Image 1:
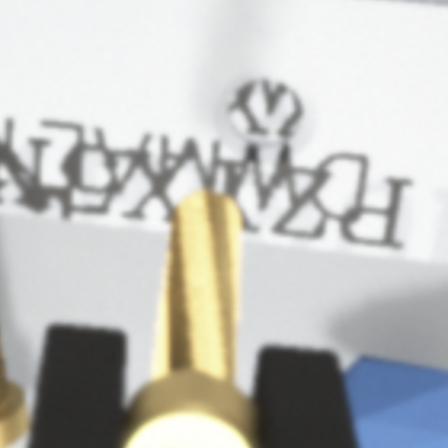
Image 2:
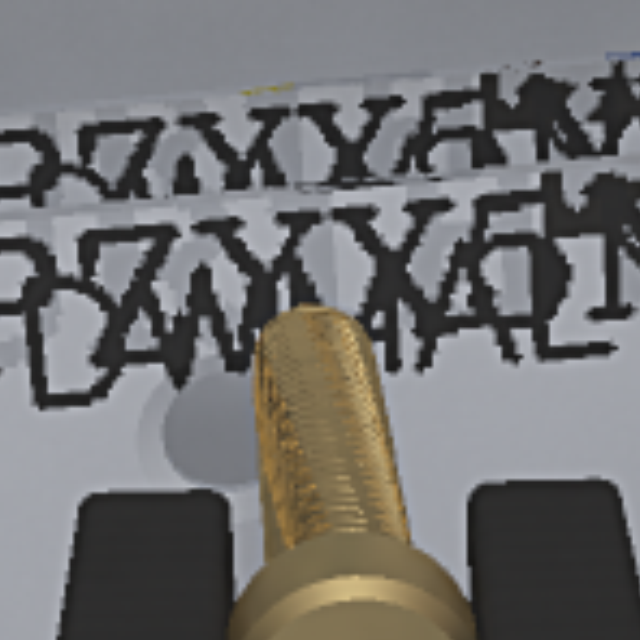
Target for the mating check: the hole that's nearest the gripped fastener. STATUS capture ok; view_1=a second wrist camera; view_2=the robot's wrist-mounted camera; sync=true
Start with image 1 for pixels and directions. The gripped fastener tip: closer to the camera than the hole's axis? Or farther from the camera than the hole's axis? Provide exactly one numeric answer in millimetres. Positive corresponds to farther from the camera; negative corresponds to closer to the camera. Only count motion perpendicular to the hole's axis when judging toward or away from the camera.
9

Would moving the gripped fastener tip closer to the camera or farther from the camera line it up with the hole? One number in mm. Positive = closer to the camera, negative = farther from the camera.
9

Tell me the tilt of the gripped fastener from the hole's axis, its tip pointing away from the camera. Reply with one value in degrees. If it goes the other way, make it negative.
1

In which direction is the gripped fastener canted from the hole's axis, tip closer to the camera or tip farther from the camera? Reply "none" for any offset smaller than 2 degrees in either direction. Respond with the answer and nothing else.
none

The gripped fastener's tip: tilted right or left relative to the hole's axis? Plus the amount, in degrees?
2 degrees left
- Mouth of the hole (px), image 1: [265, 117]
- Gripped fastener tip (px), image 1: [205, 218]
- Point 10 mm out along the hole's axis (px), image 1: [262, 155]
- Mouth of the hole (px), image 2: [227, 439]
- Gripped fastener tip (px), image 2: [313, 360]
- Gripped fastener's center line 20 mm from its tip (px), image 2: [330, 487]
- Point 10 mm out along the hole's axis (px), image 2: [236, 497]
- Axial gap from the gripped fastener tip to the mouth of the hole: 10 mm
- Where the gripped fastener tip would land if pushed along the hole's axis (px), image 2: [300, 309]
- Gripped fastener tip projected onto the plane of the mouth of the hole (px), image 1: [211, 178]
